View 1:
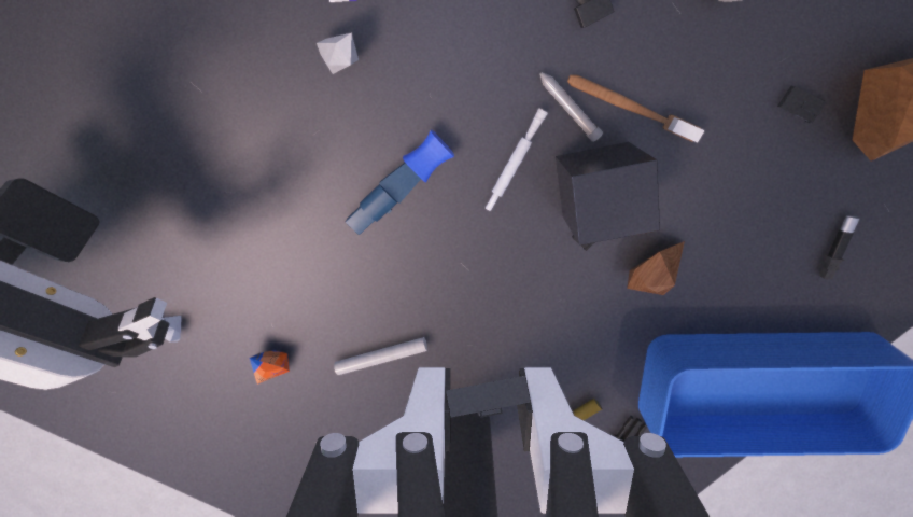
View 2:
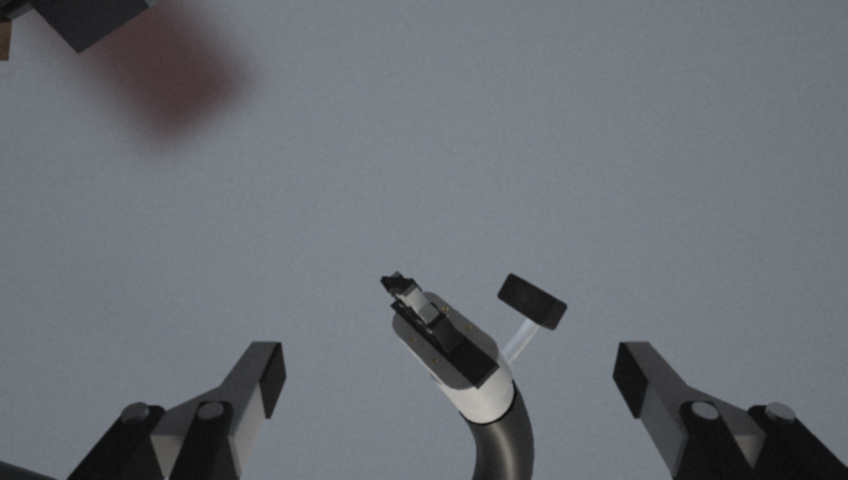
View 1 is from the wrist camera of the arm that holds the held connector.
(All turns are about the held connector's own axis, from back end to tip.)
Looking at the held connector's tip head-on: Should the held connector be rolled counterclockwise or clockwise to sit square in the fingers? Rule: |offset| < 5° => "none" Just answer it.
counterclockwise
